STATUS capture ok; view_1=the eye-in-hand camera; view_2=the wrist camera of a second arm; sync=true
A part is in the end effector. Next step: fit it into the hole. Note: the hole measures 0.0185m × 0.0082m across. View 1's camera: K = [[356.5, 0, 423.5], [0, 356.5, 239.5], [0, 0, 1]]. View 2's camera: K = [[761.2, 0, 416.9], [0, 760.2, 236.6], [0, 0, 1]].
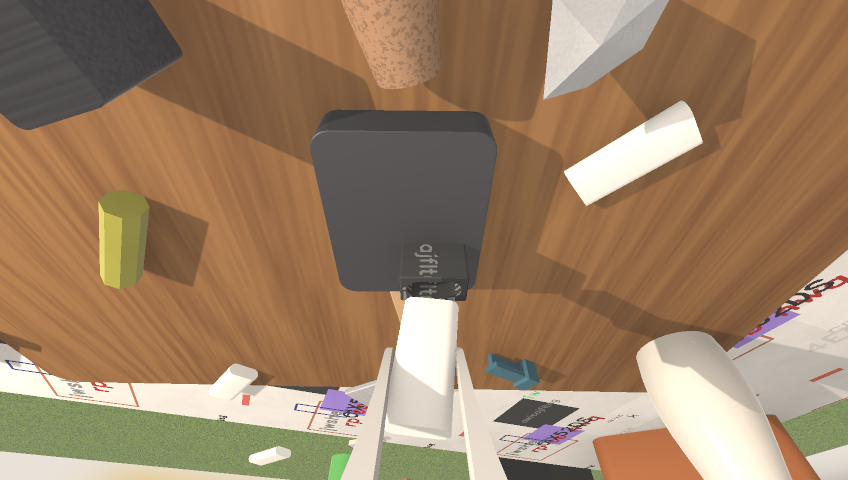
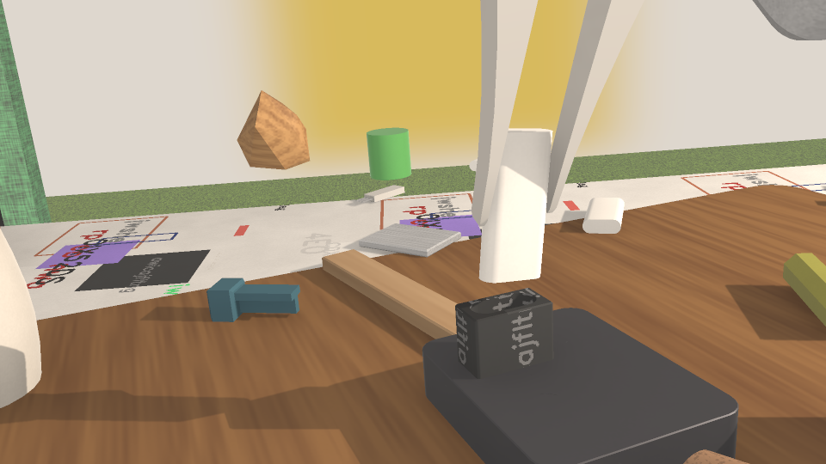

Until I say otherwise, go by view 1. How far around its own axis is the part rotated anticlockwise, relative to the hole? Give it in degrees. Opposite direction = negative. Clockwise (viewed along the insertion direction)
1
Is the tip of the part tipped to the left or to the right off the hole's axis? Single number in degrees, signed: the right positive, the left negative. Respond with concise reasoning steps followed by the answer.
Tip at (431, 305)
30 mm back along its center line: (419, 400)
If it were straight, that would be at (433, 400)
The difference has a component of 13.6 px to the left
At about 3.93 px/mm, that's 13.6 / 3.93 = 3.5 mm
Its rear end leans asin(3.5 / 30) = 7° that way, so its tip points to the right
Final answer: 7
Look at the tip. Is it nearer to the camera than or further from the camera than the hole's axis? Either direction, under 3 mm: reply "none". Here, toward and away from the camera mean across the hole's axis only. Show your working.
View 1: tip at (431, 305), hole at (433, 290)
View 2: tip at (509, 276), hole at (503, 303)
Let g be the gap along the axis, d the offset away from view 1's camera, and s the offset to the right in view 1
s ≈ -0.9 mm
In view 1 it looks 4.7 mm out along the axis: 0.77 g + 0.63 d = 4.7
In view 2 it looks 1.8 mm across the axis (right is positive): -0.51 d - 0.86 s = 1.8
Solving: g = 7.7 mm, d = -2.0 mm
Final answer: none
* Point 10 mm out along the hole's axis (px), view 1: (434, 314)
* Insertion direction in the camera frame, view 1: [0.00, -0.68, 0.74]
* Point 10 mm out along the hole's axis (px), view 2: (502, 267)
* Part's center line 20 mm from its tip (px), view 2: (515, 200)
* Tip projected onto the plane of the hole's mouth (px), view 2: (510, 304)
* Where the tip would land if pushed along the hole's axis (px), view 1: (431, 286)
